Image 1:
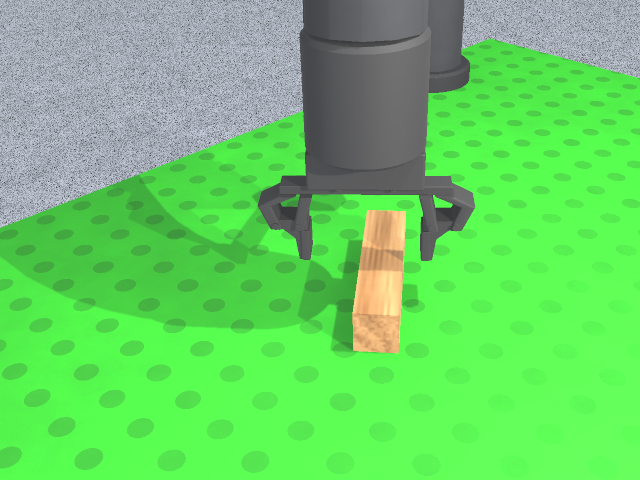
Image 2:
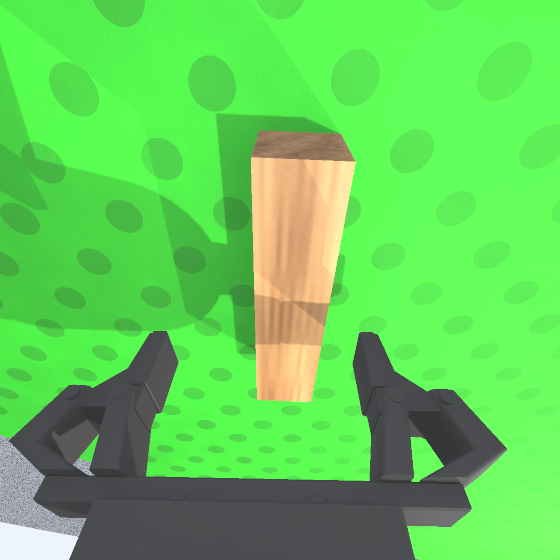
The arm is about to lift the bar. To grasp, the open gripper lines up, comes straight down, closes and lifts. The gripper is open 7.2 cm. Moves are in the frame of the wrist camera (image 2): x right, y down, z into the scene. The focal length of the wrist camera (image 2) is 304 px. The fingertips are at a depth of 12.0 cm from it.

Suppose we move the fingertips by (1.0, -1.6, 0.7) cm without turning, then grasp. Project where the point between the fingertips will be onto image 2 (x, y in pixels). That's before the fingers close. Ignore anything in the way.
(288, 306)

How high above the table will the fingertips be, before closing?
2.3 cm

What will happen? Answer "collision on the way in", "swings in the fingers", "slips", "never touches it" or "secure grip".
secure grip
